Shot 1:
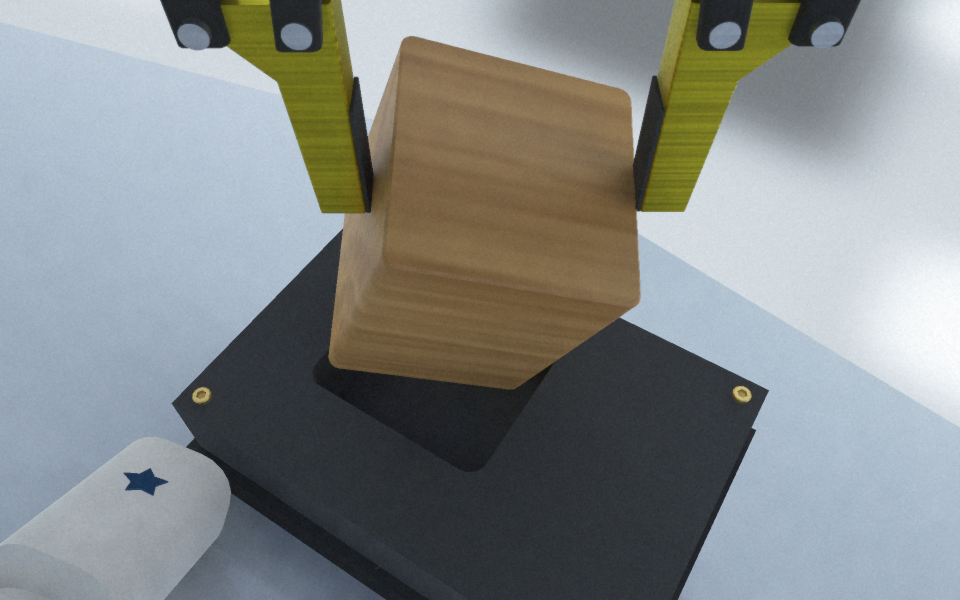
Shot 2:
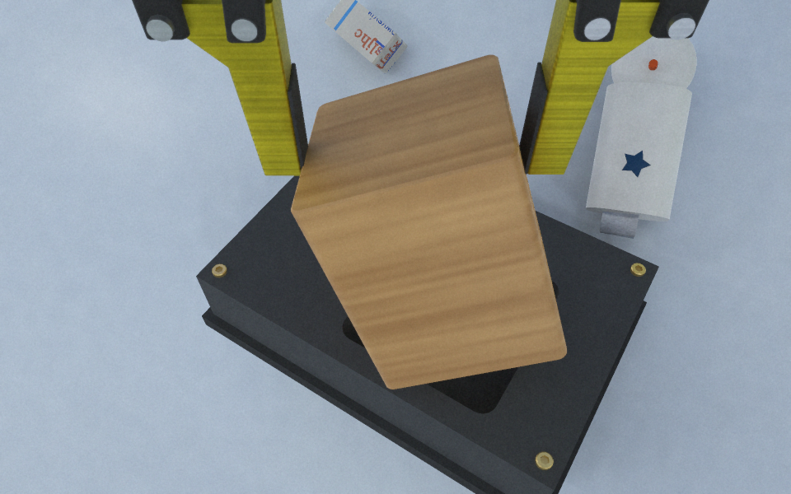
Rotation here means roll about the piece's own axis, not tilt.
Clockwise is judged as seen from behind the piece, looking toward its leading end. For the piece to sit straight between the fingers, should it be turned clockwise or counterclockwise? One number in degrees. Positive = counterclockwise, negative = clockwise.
2
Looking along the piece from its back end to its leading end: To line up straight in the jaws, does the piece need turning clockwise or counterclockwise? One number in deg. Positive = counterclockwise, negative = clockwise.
2
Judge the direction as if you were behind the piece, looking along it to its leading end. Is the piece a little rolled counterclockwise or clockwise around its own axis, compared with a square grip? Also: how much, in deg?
Clockwise, 2°
